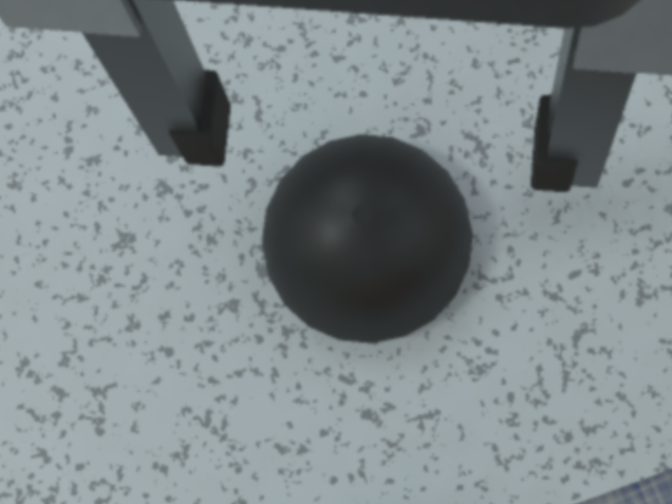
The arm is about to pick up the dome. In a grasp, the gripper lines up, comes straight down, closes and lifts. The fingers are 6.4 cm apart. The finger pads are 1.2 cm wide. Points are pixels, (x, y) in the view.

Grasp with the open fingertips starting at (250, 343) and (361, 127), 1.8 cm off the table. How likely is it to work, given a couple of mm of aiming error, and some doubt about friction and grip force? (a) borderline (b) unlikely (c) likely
b
